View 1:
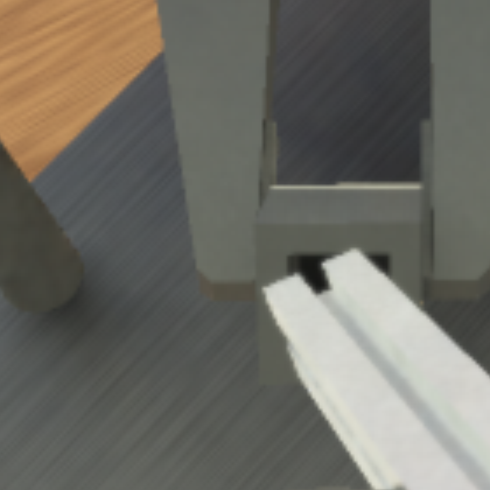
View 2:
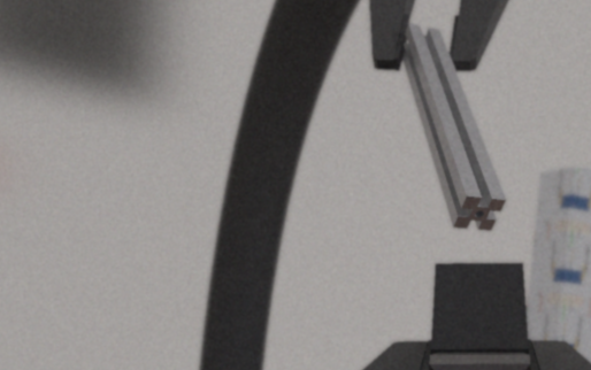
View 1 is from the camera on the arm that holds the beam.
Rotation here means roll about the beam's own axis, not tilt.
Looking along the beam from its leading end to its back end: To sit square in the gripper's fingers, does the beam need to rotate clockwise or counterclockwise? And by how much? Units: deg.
Counterclockwise, 20°

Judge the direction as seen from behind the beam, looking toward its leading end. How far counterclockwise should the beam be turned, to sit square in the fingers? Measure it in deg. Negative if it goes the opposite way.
-20

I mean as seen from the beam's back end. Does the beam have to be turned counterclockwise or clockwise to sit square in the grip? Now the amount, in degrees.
Clockwise, 20°

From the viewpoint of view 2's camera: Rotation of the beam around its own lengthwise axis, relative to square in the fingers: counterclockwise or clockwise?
Clockwise
